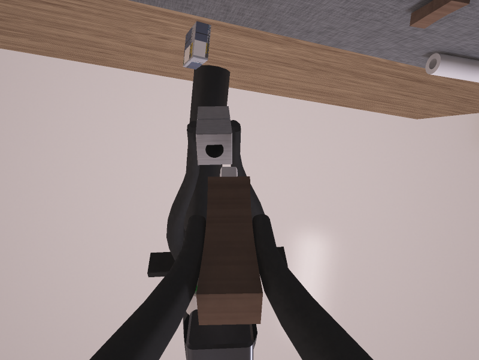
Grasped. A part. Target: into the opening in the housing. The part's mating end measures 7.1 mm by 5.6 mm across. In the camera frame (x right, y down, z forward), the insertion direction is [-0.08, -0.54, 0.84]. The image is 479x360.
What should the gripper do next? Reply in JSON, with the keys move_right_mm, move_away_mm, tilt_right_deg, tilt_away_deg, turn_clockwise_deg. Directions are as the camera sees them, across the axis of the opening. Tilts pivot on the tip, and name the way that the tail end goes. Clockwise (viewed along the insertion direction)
{"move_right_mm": -5.5, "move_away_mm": -4.8, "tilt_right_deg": 3, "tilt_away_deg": 0, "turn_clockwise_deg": 0}
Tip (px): (228, 170)
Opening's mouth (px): (214, 149)
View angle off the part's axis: 31 degrees
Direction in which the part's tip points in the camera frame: [-0.03, -0.54, 0.84]
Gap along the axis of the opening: 10.4 mm
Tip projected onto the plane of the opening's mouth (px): (227, 158)
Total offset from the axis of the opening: 7.3 mm
